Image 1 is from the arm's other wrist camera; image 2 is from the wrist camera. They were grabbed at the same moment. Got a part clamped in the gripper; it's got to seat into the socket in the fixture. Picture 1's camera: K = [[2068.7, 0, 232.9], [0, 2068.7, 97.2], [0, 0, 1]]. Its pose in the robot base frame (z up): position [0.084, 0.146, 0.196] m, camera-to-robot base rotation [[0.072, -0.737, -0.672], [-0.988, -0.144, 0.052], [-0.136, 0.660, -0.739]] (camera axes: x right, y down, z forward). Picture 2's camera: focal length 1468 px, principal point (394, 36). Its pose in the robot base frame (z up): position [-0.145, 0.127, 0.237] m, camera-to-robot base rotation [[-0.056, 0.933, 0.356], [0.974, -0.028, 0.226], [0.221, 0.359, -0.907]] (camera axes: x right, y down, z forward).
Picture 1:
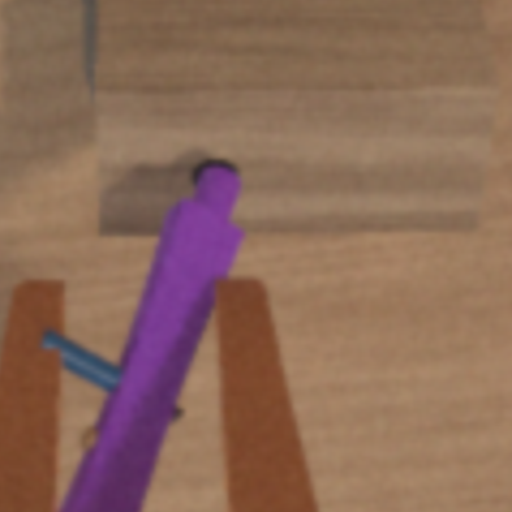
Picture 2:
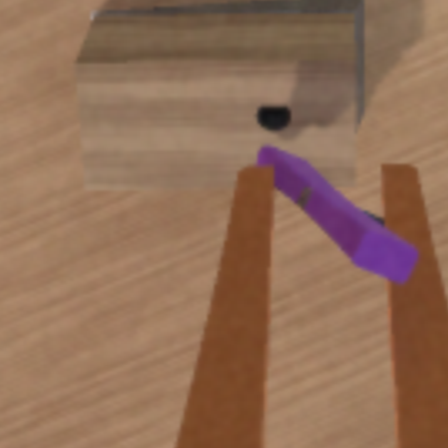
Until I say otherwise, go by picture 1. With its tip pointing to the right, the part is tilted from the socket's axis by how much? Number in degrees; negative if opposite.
19

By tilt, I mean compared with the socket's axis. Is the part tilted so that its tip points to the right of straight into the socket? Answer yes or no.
yes
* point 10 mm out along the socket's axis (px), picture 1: (218, 248)
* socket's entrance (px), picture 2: (273, 116)
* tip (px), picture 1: (221, 179)
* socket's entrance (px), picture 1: (215, 176)
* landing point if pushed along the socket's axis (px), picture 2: (271, 142)

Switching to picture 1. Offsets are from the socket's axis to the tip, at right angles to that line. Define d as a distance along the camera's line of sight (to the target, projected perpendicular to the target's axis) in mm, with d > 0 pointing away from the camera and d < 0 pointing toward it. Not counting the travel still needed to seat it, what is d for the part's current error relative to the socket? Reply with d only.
-4.1

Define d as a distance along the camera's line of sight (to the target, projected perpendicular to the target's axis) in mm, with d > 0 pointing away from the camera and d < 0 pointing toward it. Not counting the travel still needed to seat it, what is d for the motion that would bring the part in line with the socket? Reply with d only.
4.1
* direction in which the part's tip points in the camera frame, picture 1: [0.28, -0.76, 0.58]
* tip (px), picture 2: (270, 157)

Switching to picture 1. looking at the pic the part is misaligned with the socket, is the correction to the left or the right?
to the left

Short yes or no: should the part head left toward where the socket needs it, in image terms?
Yes
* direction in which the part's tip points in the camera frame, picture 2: [-0.36, -0.17, 0.92]

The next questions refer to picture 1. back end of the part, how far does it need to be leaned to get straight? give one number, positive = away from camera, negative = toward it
-10°

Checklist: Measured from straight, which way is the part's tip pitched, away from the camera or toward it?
The tip is pitched 10° toward the camera.
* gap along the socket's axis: 4.6 mm
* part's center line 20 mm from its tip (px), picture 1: (159, 351)
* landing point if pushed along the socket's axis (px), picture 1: (220, 146)
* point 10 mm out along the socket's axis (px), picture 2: (271, 147)
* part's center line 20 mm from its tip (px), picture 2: (314, 195)

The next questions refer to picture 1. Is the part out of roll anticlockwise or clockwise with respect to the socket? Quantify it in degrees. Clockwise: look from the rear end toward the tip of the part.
Unclear from this view: somewhere between 56° clockwise and 26° clockwise. A closer look or another angle would help.

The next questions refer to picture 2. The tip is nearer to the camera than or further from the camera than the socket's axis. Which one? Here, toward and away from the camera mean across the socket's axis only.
further
